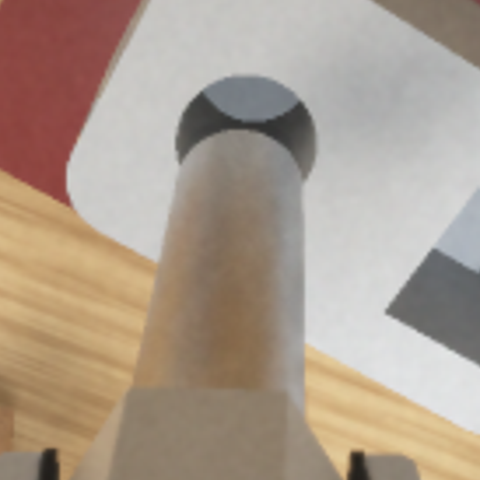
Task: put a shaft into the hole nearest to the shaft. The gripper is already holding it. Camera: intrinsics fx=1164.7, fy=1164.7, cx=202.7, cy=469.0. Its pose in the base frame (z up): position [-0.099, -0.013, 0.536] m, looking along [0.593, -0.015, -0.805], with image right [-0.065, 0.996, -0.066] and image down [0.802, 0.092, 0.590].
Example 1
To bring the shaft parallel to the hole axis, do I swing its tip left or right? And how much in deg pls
0.0°
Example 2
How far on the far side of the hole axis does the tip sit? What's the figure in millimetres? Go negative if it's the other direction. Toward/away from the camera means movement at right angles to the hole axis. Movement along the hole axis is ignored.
-0.1
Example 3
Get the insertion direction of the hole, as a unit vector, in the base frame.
[0.00, 0.00, -1.00]
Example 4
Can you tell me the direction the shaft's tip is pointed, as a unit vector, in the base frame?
[0.00, 0.00, -1.00]
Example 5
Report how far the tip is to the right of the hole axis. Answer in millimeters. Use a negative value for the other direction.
-0.3
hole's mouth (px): (246, 145)
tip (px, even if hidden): (239, 187)
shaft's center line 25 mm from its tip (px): (232, 255)
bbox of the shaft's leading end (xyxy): [188, 137, 291, 235]
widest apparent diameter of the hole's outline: 142 px
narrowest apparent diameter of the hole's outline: 137 px
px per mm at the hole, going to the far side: 5.5
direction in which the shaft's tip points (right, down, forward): [0.07, -0.59, 0.80]
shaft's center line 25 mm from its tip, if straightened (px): (232, 255)
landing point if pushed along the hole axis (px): (244, 145)
